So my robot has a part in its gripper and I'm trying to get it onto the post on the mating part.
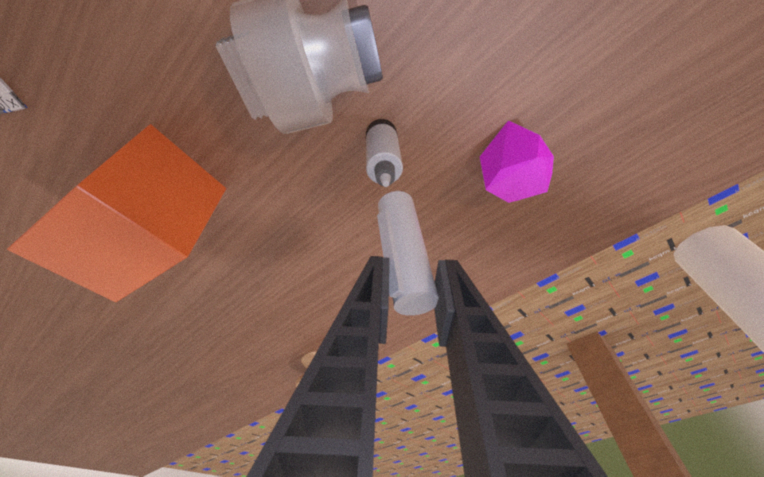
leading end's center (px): (395, 204)
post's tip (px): (385, 183)
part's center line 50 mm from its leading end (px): (416, 301)
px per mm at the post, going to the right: 2.0
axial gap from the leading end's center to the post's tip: 16.5 mm
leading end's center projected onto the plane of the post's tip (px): (393, 184)

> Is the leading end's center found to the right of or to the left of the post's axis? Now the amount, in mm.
right, 3.4 mm

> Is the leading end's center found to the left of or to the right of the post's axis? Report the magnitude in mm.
right, 3.4 mm

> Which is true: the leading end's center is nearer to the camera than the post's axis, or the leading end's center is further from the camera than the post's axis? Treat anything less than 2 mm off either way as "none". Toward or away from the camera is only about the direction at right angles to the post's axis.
none

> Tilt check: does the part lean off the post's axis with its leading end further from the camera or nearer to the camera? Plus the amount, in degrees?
nearer, 7°

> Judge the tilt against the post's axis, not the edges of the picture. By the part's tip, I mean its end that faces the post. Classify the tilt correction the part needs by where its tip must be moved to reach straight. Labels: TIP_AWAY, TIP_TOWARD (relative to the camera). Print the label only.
TIP_AWAY

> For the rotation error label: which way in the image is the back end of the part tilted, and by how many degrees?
Right, 4°

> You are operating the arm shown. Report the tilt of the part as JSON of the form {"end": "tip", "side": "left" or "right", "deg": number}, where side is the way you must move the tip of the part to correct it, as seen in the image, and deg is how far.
{"end": "tip", "side": "right", "deg": 4}
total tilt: 8°
